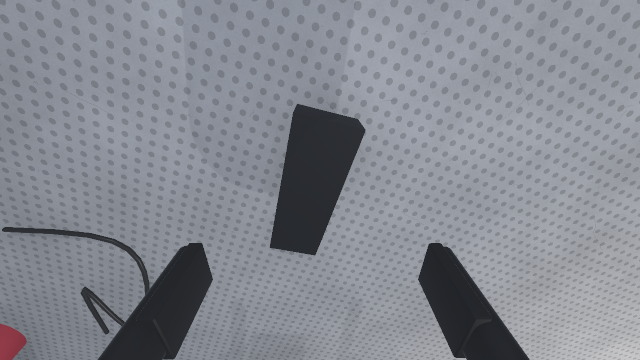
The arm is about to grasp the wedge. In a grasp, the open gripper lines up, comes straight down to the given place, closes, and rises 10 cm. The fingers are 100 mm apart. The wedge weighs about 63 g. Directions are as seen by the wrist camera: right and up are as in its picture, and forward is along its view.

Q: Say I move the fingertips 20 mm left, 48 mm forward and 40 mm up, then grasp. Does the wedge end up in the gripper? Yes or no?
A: Yes
